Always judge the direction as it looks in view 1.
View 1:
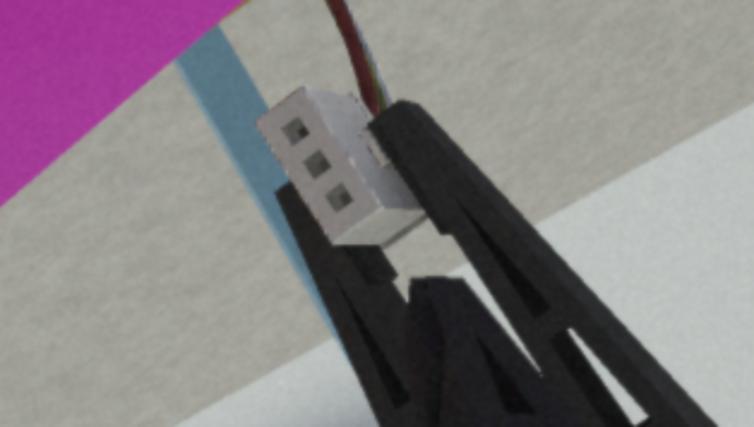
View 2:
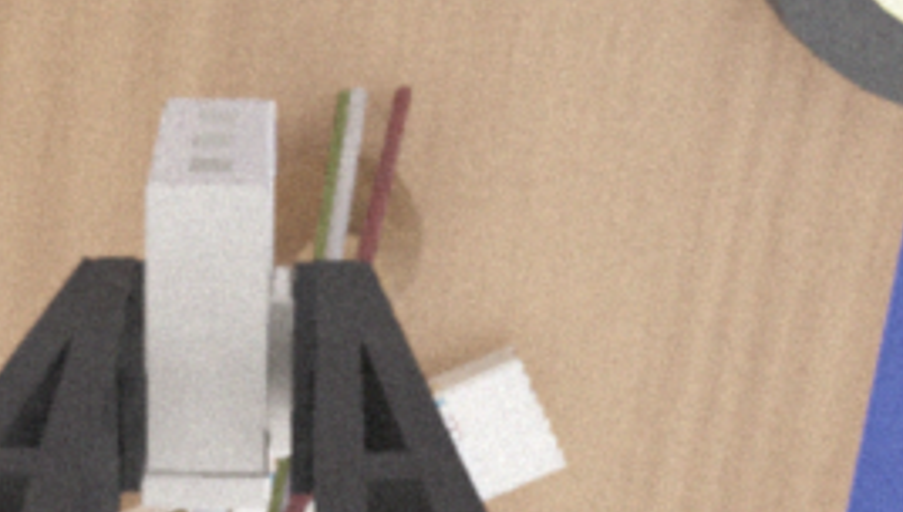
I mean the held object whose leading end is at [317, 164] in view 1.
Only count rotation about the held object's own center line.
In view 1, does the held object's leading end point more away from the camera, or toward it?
toward
